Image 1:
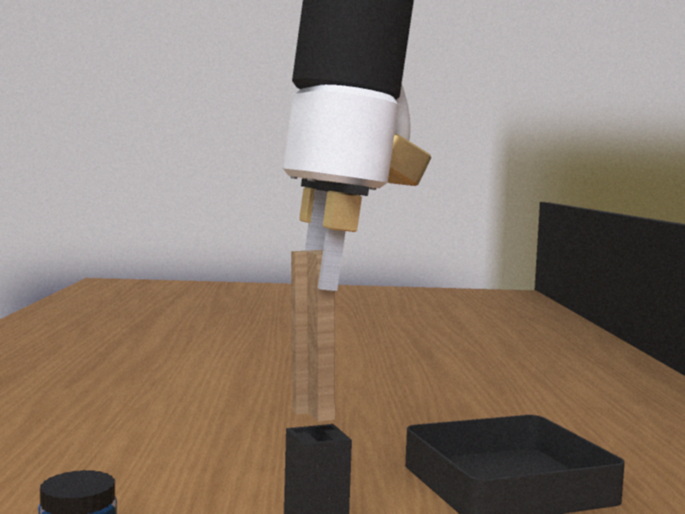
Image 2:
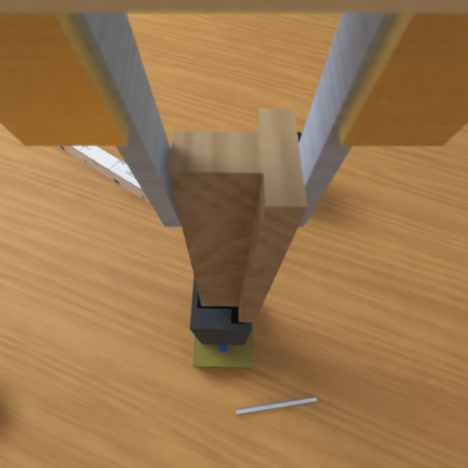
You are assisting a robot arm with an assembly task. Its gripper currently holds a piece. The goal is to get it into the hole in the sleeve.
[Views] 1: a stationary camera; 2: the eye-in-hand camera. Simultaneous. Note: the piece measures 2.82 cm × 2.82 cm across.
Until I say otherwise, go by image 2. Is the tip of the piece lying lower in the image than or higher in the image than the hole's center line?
lower

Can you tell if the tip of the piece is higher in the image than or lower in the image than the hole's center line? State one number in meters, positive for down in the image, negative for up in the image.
+0.0014

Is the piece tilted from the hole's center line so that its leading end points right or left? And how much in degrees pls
left, 1°

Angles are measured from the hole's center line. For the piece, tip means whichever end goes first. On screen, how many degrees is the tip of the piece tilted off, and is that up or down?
2°, down

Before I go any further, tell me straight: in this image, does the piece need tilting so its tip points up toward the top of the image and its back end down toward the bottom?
Yes
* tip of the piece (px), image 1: x=318, y=414
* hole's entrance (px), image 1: x=318, y=433
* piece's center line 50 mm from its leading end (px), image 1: x=318, y=342
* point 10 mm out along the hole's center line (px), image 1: x=318, y=419
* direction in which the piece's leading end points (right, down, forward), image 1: [0.00, 0.99, 0.11]
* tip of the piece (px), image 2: x=228, y=295
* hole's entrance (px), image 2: x=221, y=298
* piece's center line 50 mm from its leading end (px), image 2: x=229, y=260
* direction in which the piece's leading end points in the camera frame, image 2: [-0.03, 0.47, 0.88]
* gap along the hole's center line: 0.0122 m
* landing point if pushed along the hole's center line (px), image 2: x=228, y=301
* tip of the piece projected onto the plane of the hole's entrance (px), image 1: x=318, y=431
